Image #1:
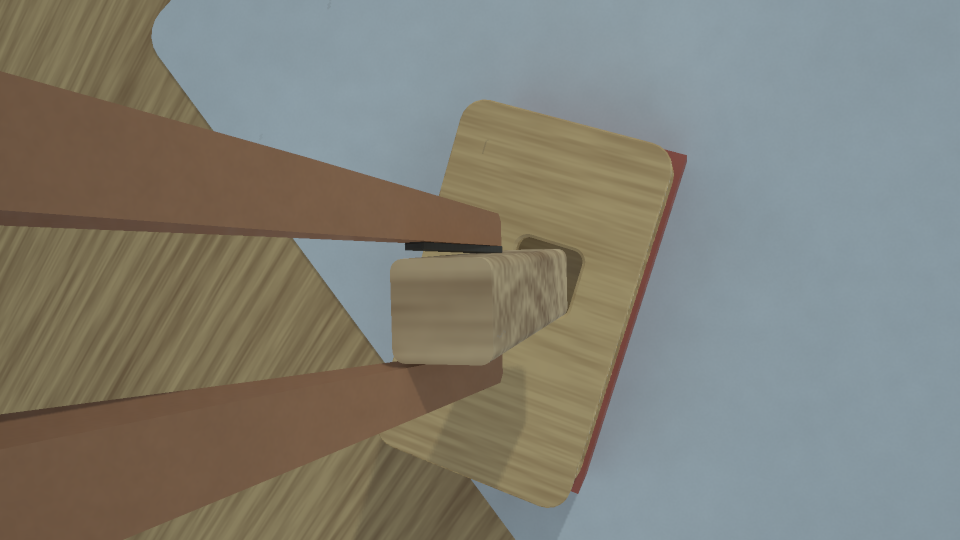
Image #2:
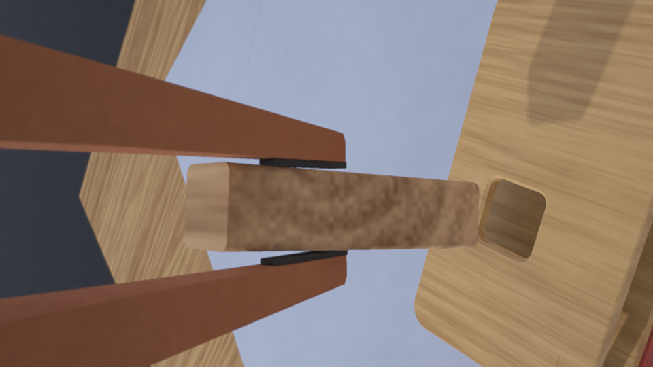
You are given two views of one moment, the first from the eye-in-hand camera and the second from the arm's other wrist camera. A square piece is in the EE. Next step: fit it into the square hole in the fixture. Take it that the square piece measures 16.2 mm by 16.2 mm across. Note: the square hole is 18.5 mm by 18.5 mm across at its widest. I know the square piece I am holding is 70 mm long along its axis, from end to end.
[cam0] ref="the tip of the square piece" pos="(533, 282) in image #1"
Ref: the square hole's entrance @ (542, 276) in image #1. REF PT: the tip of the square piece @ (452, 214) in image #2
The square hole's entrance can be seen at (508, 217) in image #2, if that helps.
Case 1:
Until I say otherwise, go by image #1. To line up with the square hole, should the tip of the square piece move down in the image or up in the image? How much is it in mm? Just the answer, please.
Up, 0.3 mm

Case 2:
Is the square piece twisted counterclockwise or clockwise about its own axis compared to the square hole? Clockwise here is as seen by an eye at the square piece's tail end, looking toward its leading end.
Counterclockwise
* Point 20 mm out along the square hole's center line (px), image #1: (526, 281)
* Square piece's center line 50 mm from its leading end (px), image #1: (476, 300)
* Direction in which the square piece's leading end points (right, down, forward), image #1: [0.27, -0.05, 0.96]
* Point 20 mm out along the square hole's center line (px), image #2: (460, 216)
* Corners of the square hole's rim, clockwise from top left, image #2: (491, 175), (547, 196), (526, 263), (473, 237)
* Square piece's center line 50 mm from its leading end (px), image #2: (291, 209)
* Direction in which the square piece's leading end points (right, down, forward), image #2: [0.78, 0.05, 0.63]
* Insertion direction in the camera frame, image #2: [0.78, 0.05, 0.63]
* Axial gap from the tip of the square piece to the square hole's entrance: 20.6 mm
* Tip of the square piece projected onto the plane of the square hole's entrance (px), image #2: (502, 216)
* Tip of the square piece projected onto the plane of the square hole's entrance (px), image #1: (549, 278)
